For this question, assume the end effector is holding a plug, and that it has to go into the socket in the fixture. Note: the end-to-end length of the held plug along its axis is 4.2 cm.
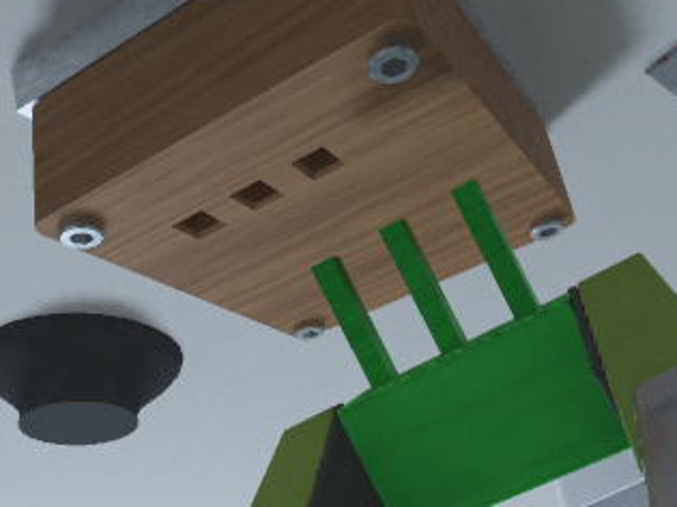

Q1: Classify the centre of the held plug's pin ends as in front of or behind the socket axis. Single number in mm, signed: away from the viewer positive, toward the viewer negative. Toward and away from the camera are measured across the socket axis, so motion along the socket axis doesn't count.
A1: -8.1

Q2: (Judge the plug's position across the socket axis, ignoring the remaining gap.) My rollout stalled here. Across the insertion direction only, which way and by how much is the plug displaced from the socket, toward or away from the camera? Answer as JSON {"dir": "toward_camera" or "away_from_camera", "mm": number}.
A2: {"dir": "toward_camera", "mm": 8.1}

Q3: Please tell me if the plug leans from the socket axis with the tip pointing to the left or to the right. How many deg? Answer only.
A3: left, 16°

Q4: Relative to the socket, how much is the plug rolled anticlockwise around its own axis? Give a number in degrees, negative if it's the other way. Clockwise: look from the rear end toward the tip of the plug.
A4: -4

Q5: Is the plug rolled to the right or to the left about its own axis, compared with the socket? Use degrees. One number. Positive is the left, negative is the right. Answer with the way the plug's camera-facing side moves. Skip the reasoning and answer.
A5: -4

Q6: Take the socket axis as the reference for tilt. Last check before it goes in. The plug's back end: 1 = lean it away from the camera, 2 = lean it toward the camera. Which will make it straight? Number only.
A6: 2

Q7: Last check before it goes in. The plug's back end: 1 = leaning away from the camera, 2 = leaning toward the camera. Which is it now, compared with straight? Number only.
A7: 1

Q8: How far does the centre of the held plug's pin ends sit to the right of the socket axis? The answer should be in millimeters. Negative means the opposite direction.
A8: +19.3

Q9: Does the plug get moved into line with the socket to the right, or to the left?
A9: left
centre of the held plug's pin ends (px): [392, 224]
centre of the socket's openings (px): [257, 195]
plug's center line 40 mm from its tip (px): [515, 467]
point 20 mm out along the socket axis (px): [274, 307]
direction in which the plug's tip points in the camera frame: [-0.45, -0.89, -0.01]
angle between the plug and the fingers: 70°
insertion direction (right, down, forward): [-0.21, -0.90, 0.39]
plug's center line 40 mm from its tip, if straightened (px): [453, 492]
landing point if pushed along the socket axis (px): [374, 145]
